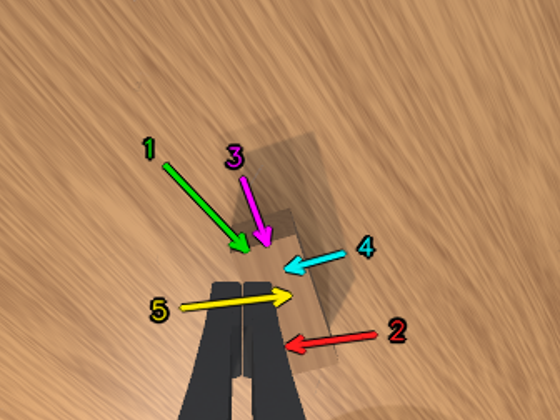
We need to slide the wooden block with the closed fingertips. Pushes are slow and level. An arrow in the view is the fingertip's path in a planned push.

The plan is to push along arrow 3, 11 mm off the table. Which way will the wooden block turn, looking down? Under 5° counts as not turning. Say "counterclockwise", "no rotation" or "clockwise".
no rotation
